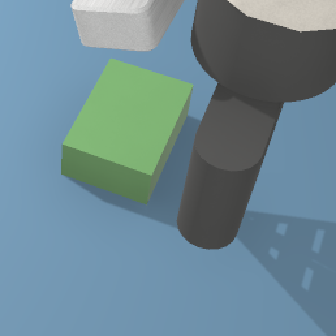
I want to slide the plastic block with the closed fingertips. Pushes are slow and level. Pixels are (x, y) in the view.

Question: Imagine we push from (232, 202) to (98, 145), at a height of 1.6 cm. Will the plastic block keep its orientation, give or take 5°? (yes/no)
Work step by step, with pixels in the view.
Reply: In the view, it goes mostly left.
The center of mass is at (128, 128).
The push's line passes below the center of mass.
Pushing left, below the center of mass, turns it clockwise.
Answer: no
